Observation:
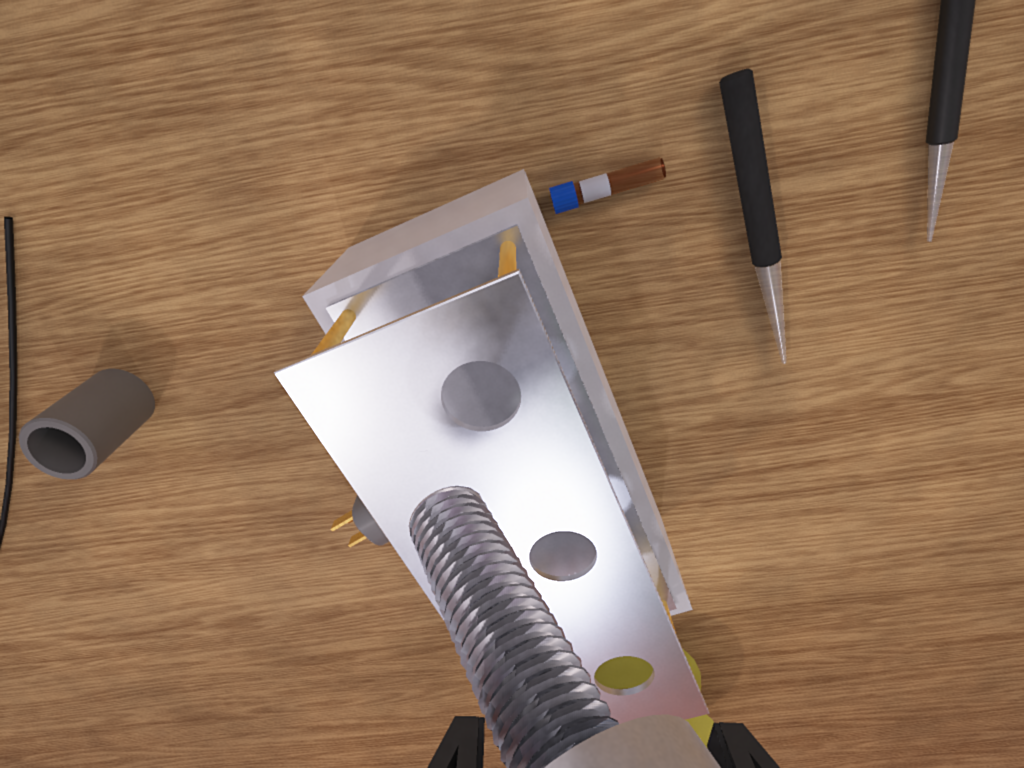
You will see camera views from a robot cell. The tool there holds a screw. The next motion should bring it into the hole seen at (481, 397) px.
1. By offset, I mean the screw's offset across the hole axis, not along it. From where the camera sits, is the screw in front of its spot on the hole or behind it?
behind

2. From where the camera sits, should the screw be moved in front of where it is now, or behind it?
in front

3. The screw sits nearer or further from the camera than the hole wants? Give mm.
Further, 21.5 mm.

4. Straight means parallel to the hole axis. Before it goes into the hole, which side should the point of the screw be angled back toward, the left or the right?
It should be angled back toward the right.

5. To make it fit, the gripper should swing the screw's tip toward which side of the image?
Right

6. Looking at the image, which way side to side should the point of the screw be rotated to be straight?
Right

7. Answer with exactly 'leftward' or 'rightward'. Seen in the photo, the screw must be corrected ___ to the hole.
rightward

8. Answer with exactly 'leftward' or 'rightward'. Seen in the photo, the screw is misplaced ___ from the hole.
leftward
